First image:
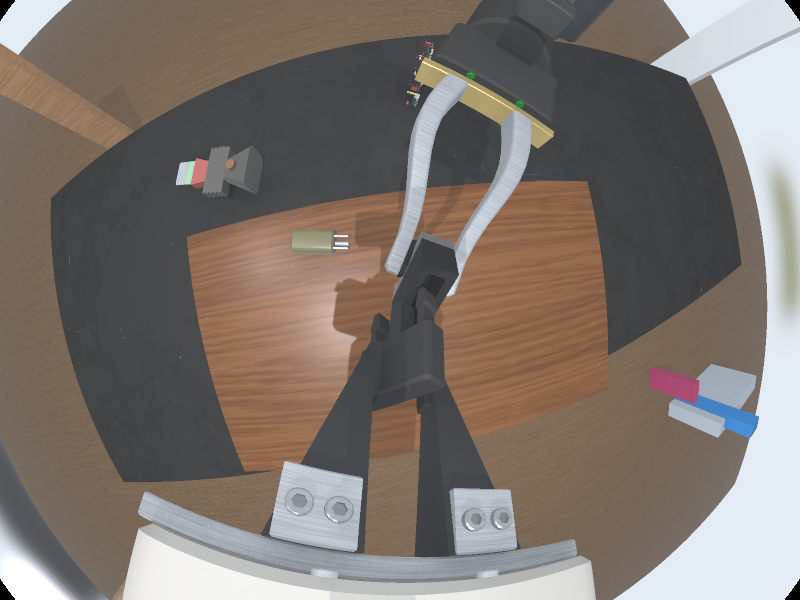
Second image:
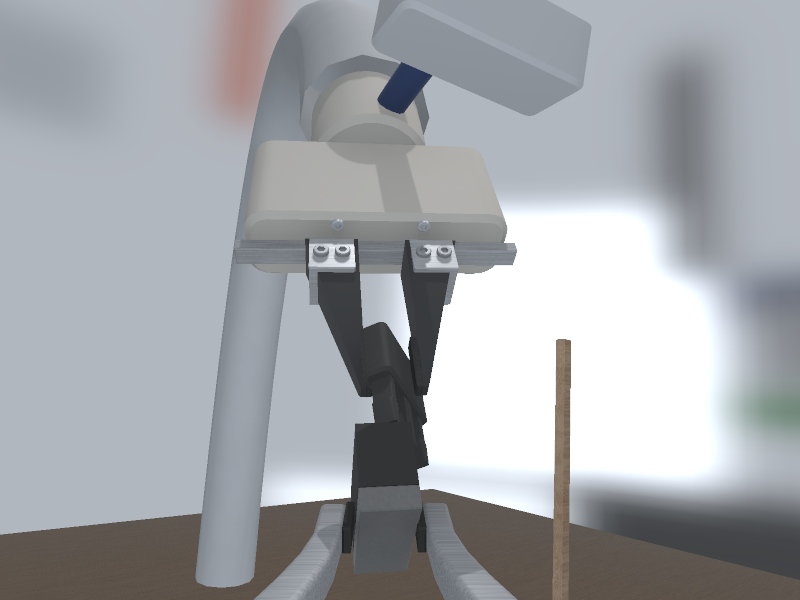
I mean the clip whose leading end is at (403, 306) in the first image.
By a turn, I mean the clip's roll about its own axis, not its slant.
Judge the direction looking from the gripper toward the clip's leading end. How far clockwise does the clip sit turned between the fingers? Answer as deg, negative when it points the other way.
28
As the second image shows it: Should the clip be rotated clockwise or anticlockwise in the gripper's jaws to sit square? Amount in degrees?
Clockwise, 28 degrees
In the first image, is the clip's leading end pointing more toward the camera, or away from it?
Away
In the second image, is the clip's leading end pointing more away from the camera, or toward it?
Toward
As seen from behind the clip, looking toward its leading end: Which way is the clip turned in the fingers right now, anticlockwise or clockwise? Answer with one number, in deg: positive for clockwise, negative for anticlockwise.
28
